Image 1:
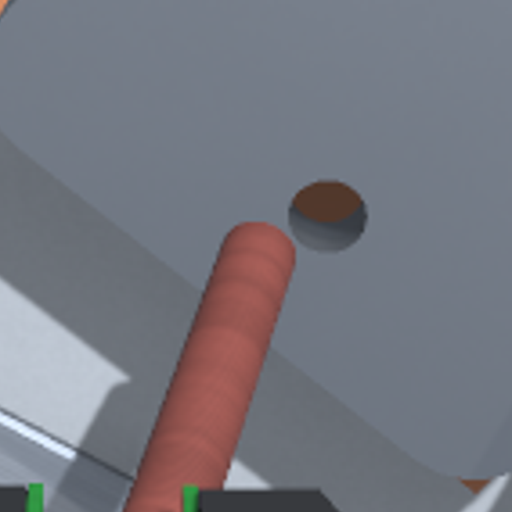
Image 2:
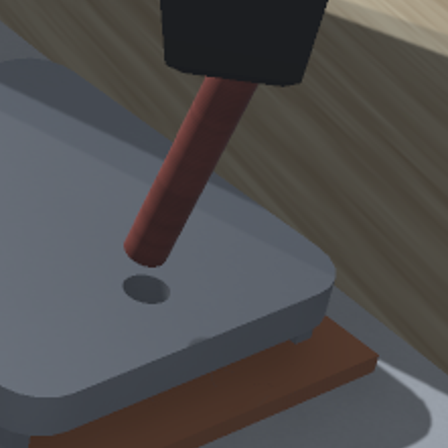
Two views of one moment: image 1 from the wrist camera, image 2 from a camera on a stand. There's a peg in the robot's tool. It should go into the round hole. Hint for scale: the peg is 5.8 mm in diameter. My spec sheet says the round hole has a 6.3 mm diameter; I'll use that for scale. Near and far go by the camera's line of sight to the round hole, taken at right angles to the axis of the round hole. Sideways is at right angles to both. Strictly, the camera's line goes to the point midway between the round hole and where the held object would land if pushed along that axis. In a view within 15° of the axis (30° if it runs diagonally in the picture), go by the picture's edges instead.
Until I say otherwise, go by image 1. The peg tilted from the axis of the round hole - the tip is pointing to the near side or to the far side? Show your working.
Tip at (260, 248)
30 mm back along its center line: (175, 493)
If it were straight, that would be at (248, 427)
The difference has a component of 75.5 px to the far side
At about 13.59 px/mm, that's 75.5 / 13.59 = 5.6 mm
Its tail end leans asin(5.6 / 30) = 11° that way, so its tip points to the near side
Answer: near side

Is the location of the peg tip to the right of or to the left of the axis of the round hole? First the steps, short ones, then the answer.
Tip at (260, 248), round hole at (327, 216)
Gap along the axis ≈ 9.5 mm
Pushed straight in, it lands at (263, 202)
Its miss has a component of 64.4 px left
Scale that way ≈ 12.54 px/mm
Offset = 64.4 / 12.54 = 5.1 mm
Answer: left

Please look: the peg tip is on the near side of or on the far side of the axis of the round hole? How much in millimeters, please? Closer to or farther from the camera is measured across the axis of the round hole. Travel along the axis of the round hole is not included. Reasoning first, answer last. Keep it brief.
Image 1: tip at (260, 248), round hole at (327, 216)
Image 2: tip at (143, 253), round hole at (146, 289)
Let g be the gap along the axis, d the offset away from image 1's camera, and s the offset to the right in image 1
s ≈ -5.1 mm
In image 1 it looks 2.4 mm out along the axis: 0.37 g + 0.93 d + 0.03 s = 2.4
In image 2 it looks 4.5 mm out along the axis: 0.8 g - 0.02 d + 0.61 s = 4.5
Solving: g = 9.5 mm, d = -1.0 mm
Answer: near side, 1.0 mm

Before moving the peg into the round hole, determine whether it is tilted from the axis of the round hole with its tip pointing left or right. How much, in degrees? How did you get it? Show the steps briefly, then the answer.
Tip at (260, 248)
30 mm back along its center line: (175, 493)
If it were straight, that would be at (248, 427)
The difference has a component of 73.0 px left
At about 15.43 px/mm, that's 73.0 / 15.43 = 4.7 mm
Its tail end leans asin(4.7 / 30) = 9° that way, so its tip points right
Answer: right, 9 degrees

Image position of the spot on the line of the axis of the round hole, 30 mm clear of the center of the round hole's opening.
(328, 380)

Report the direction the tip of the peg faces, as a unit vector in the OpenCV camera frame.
[0.22, -0.54, 0.81]

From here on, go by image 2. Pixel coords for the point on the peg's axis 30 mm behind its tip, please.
(223, 96)

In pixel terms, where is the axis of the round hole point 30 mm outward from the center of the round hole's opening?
(184, 106)

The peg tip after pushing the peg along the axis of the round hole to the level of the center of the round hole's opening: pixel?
(132, 309)
